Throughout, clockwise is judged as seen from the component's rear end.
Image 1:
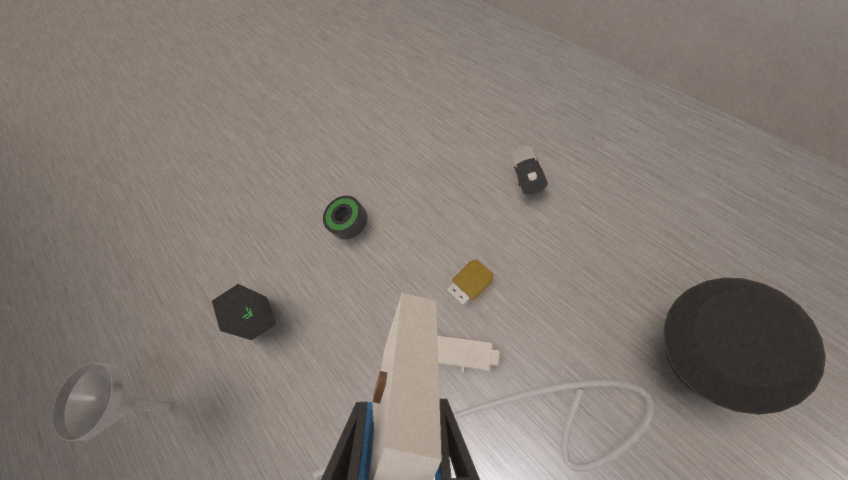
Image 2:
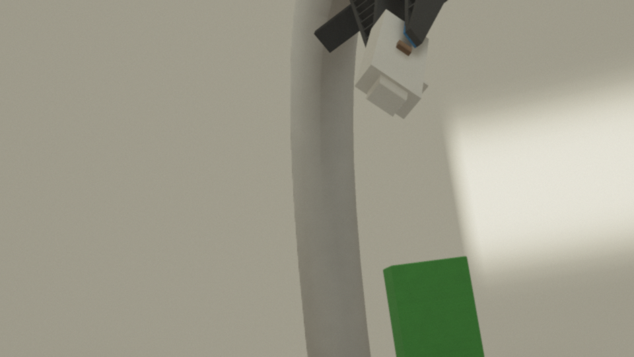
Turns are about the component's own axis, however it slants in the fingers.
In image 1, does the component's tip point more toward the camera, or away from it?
away

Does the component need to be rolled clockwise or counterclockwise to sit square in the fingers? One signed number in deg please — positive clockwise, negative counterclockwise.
-17

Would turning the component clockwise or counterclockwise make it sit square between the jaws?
counterclockwise
